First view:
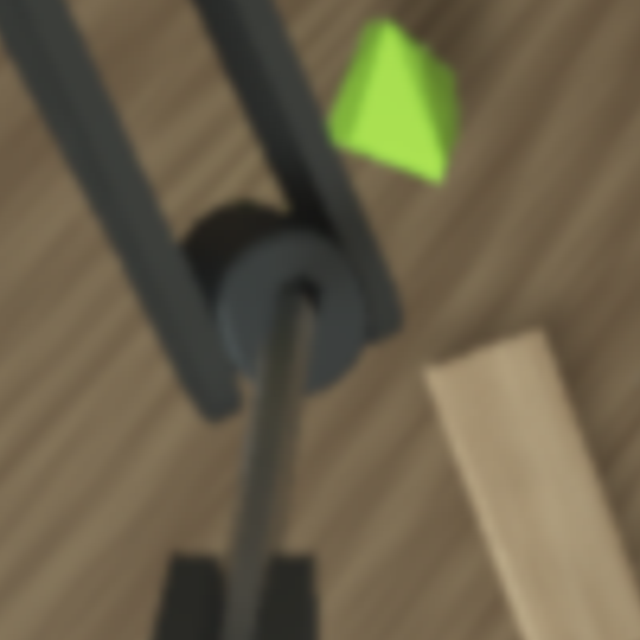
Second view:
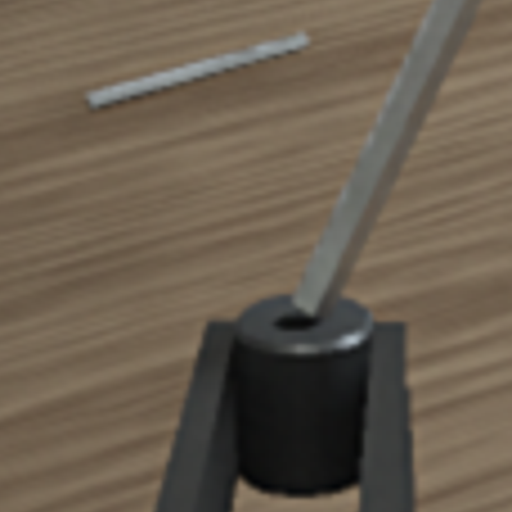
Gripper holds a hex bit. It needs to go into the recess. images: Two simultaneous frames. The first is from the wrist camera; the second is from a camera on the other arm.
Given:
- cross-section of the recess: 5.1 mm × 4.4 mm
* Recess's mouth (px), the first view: (298, 299)
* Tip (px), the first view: (290, 310)
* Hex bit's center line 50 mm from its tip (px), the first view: (245, 612)
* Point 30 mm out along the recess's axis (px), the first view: (417, 381)
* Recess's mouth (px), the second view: (295, 322)
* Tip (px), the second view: (309, 310)
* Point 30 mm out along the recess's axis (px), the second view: (289, 30)
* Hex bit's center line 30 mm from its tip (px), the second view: (436, 44)
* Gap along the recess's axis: 1.3 mm
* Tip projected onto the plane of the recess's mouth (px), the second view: (309, 322)
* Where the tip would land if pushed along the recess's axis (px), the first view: (286, 307)

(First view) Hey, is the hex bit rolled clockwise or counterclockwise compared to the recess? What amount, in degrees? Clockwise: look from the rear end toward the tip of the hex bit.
Unclear from this view: probably between 41.0° clockwise and 10.0° clockwise. I'd look again from closer, or from another side.

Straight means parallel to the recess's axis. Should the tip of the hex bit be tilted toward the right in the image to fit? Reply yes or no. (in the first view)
no

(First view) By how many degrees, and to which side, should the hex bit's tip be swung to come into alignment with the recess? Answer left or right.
22.4 degrees, left

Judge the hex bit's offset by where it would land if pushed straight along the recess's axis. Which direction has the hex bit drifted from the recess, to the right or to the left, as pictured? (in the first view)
It has drifted to the left.

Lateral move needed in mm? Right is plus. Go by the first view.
1.2 mm

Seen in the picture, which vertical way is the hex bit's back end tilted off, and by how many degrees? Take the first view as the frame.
Down, 12.3°

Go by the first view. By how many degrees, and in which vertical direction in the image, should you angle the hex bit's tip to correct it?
12.3° down

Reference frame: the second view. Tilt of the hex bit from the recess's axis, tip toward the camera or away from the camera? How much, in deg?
Toward, 1.4°
